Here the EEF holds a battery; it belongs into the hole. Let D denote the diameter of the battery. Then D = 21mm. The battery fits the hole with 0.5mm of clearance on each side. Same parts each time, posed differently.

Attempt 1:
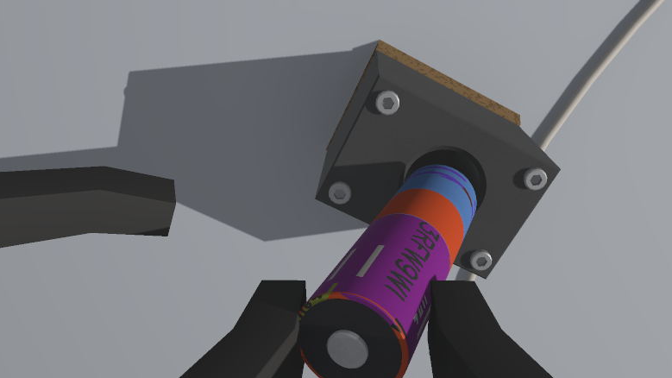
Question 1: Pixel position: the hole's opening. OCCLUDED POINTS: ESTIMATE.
x=442, y=188

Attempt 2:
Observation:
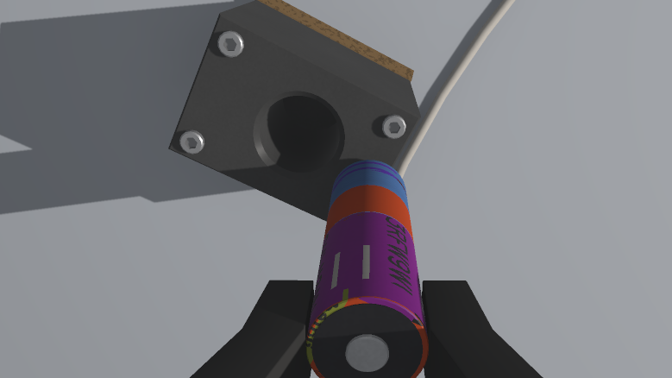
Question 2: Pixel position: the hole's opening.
x=299, y=136

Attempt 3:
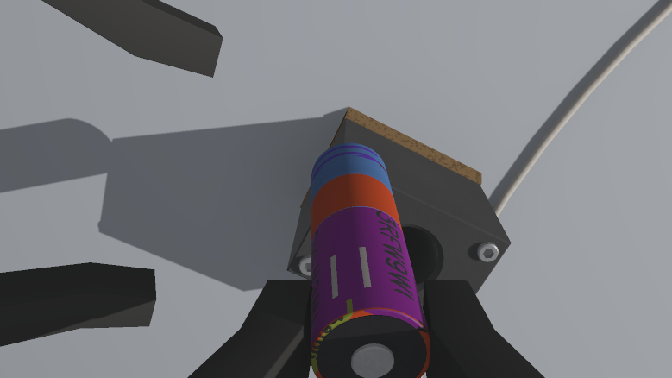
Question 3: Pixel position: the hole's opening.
x=403, y=260

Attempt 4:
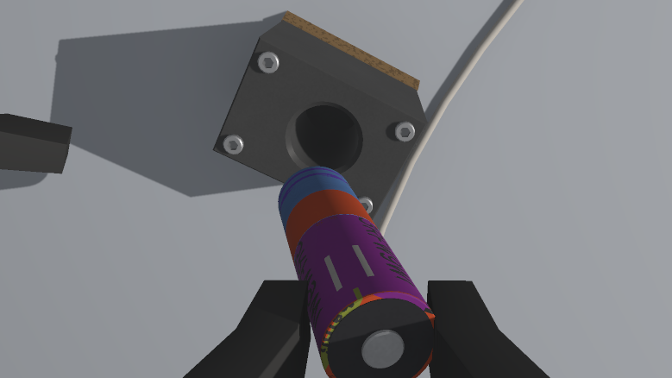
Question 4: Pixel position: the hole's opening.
x=324, y=140

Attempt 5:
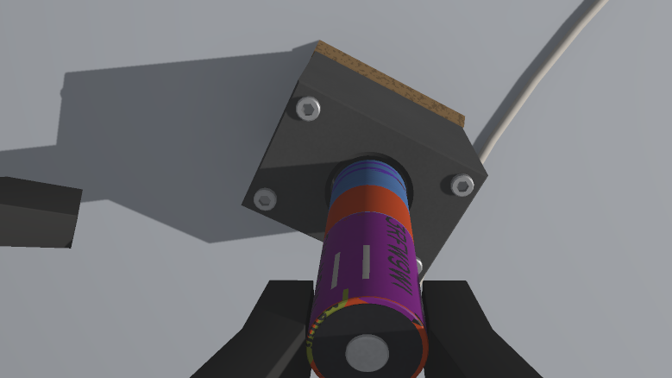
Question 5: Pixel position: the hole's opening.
x=369, y=194

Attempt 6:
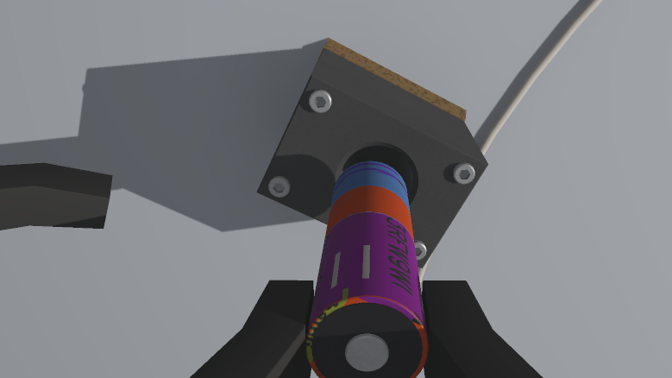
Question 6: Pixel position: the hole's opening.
x=376, y=182

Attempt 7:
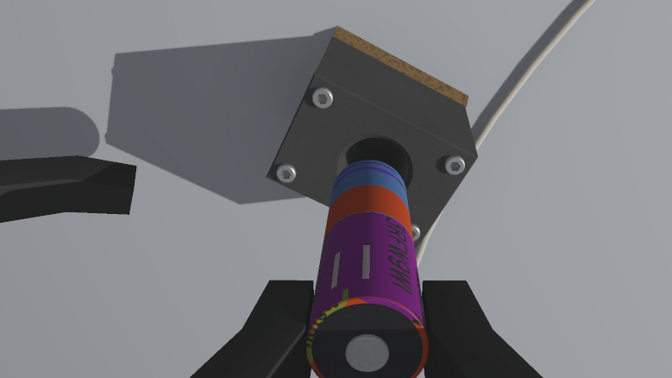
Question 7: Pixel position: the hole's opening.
x=374, y=170

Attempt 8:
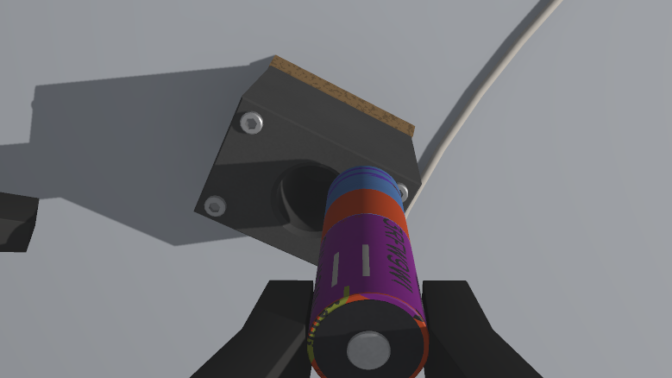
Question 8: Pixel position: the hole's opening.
x=311, y=201
